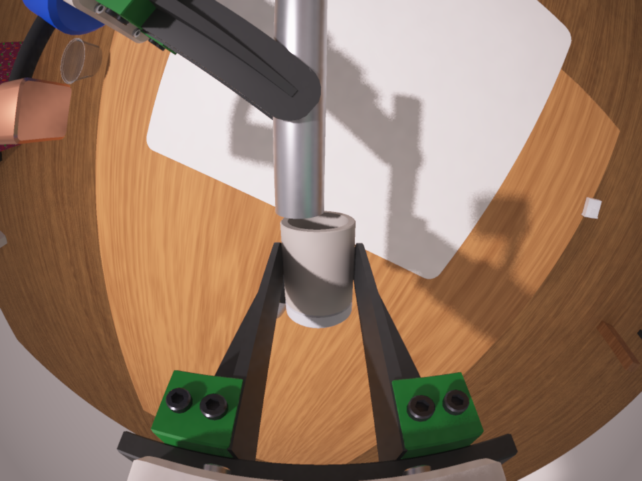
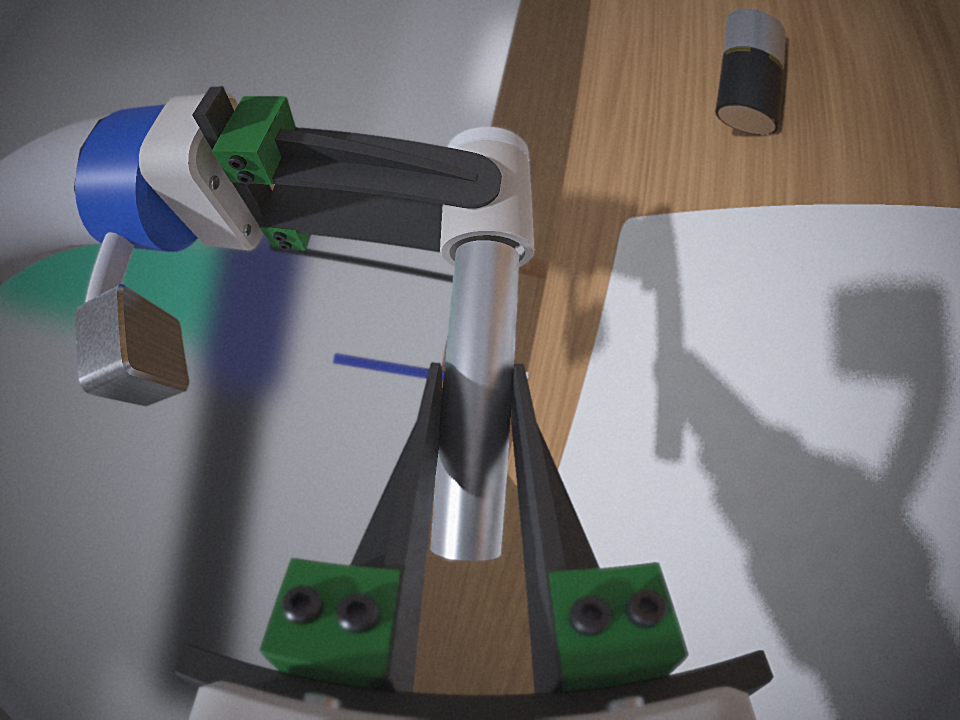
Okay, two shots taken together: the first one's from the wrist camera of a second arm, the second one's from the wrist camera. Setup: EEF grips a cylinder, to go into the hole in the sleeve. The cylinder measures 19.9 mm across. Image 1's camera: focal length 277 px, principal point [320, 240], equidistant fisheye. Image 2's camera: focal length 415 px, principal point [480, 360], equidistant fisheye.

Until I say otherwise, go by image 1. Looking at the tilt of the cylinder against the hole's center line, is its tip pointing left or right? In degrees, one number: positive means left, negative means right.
1

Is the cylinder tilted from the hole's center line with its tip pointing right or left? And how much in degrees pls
Left, 1 degree

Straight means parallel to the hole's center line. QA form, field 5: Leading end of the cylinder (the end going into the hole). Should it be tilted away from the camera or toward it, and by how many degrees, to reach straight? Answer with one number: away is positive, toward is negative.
-3°
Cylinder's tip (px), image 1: [299, 210]
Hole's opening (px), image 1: [318, 220]
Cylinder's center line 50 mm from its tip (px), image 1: [299, 84]
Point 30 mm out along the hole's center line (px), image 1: [317, 147]
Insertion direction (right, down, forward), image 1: [0.01, 0.93, 0.36]
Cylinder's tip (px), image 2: [487, 255]
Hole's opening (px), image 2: [487, 253]
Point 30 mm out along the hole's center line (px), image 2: [486, 340]
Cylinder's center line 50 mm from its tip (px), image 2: [475, 417]
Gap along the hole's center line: 4 mm
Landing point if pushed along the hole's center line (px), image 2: [487, 243]
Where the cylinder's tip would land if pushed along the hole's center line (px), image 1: [300, 221]

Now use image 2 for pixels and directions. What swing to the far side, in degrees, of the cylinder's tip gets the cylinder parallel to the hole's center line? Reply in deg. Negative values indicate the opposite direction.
1
